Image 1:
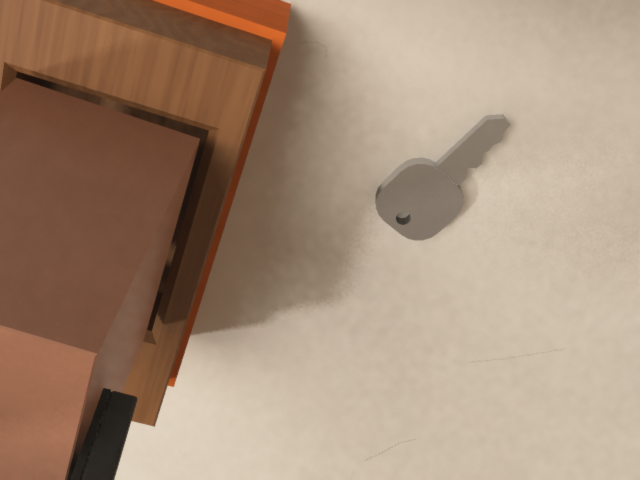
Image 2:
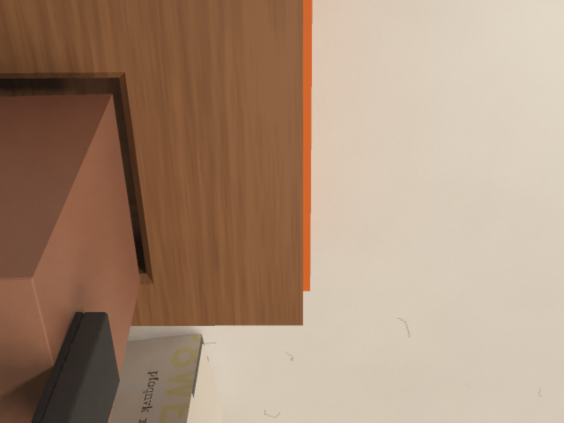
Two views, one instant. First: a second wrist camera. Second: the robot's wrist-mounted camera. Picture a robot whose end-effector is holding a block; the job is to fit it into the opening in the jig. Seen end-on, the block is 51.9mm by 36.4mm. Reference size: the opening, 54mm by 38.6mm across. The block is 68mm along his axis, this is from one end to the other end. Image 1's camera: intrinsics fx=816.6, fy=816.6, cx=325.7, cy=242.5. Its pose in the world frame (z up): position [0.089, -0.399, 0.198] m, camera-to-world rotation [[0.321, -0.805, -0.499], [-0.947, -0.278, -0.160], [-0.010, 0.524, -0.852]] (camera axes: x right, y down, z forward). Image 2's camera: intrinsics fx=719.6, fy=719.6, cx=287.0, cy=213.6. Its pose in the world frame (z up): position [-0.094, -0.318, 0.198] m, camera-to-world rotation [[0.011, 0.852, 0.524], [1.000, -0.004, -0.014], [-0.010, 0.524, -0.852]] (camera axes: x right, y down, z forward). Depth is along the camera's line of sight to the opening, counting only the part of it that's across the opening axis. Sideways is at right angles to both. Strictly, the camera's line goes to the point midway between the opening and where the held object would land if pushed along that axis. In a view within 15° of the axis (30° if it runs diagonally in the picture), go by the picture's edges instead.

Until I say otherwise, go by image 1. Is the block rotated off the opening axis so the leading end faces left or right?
Right
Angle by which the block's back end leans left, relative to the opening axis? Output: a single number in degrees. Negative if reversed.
3
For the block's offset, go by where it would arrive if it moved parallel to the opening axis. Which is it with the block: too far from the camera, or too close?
Too close to the camera, 1 mm.
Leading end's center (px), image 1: [86, 218]
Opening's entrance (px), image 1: [88, 218]
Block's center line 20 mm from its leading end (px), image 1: [53, 269]
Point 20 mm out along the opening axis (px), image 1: [61, 270]
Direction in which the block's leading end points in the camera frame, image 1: [0.06, -0.51, 0.86]
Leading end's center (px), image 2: [50, 197]
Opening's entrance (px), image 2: [52, 188]
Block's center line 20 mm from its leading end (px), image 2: [28, 244]
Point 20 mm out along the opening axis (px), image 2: [25, 233]
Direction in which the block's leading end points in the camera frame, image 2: [-0.04, -0.52, 0.85]
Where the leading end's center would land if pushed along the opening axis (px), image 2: [53, 192]
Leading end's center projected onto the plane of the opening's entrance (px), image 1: [89, 213]
